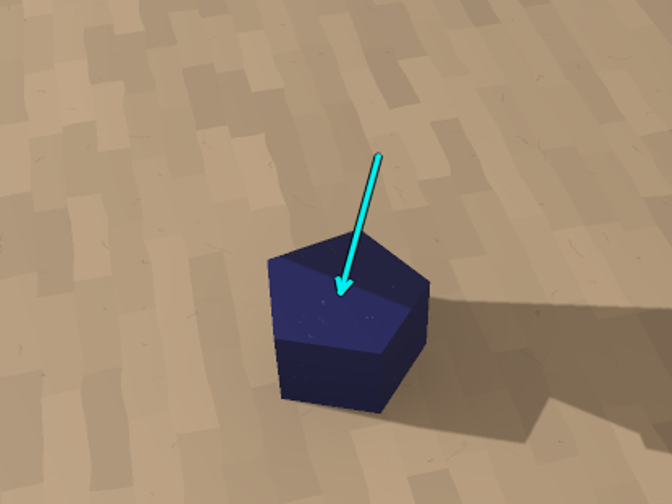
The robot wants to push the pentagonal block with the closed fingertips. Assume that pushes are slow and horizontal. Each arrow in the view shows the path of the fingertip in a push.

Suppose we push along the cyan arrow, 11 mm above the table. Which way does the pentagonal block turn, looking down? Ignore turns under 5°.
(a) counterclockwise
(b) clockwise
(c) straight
c
